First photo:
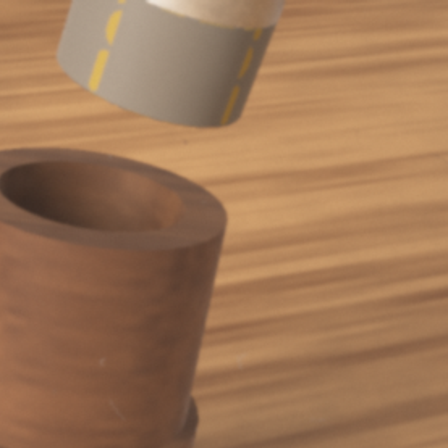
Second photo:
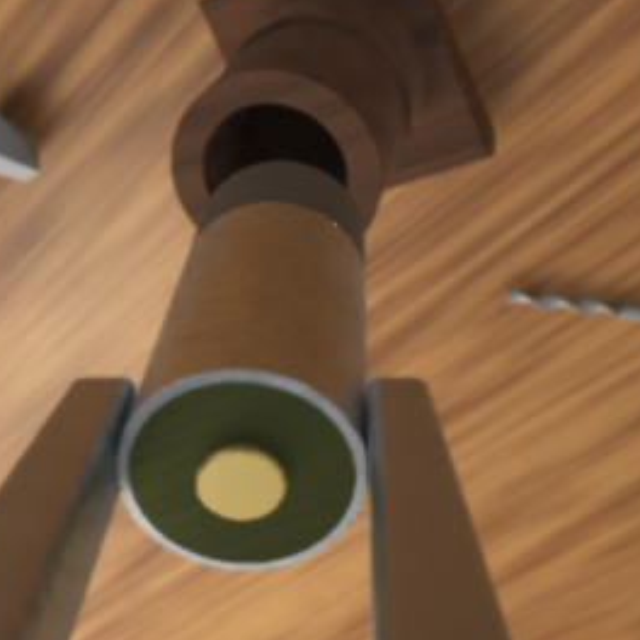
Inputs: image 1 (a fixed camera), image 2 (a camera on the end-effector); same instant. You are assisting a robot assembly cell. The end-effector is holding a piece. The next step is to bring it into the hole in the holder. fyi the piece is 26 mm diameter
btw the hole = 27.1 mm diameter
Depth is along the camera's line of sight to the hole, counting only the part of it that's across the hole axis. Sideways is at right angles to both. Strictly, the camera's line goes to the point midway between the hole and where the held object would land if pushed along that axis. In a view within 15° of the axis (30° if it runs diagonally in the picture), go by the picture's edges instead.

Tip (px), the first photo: [149, 84]
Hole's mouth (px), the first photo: [91, 194]
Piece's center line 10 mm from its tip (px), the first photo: [173, 14]
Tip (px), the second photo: [282, 234]
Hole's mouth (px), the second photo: [274, 174]
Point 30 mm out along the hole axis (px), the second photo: [221, 257]
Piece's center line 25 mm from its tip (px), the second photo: [266, 329]
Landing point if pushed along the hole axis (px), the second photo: [307, 187]
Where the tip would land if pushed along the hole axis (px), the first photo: [127, 210]
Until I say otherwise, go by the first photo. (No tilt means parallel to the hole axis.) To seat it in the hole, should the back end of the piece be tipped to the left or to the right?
left
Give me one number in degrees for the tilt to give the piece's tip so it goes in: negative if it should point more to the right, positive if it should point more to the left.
-9°
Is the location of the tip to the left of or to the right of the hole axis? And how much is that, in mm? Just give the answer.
5 mm right
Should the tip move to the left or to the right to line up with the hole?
Left
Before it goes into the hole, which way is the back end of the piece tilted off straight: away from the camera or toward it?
The back end is tilted 4° toward the camera.
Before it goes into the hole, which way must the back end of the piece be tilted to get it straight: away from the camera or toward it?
The back end must be tilted 4° away from the camera.
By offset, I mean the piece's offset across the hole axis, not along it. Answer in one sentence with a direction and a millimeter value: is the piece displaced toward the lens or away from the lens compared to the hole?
It is displaced 4 mm toward the lens.
